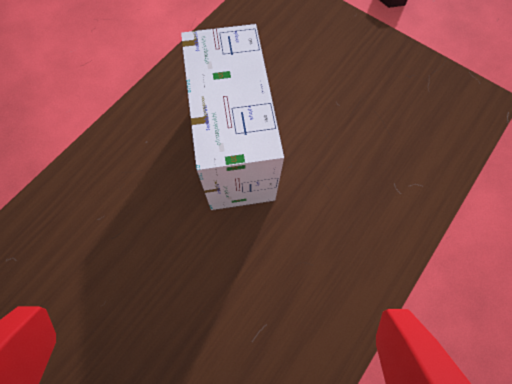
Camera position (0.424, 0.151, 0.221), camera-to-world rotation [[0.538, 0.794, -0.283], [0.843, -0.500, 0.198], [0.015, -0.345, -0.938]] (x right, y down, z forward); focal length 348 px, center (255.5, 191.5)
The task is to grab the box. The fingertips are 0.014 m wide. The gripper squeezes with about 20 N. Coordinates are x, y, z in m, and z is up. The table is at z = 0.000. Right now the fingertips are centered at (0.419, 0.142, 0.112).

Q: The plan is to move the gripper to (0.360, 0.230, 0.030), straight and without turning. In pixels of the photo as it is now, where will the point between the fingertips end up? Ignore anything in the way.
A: (304, 153)

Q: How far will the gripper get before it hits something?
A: About 0.097 m
